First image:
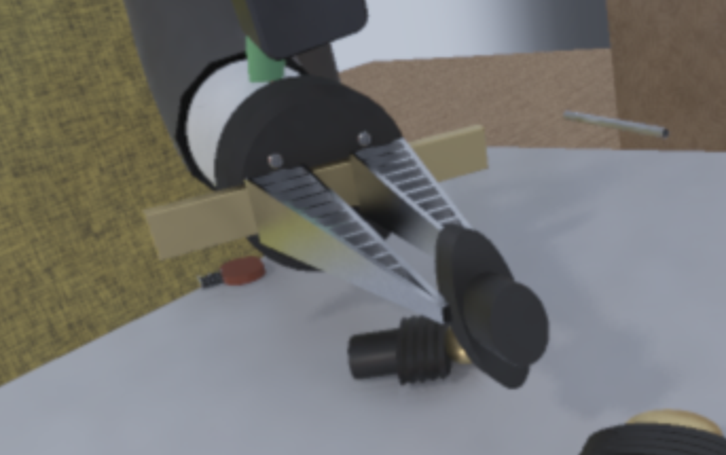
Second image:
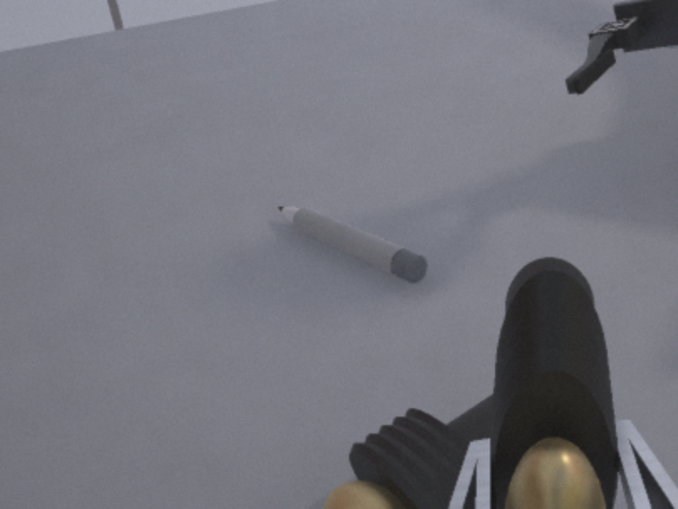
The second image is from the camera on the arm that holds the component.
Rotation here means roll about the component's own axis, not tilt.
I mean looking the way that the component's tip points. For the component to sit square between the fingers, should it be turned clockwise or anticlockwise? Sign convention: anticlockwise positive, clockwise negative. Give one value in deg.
6
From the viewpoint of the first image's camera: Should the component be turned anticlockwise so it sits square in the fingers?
no
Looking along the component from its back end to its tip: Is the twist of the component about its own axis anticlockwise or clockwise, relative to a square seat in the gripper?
clockwise
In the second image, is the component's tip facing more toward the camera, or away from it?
away
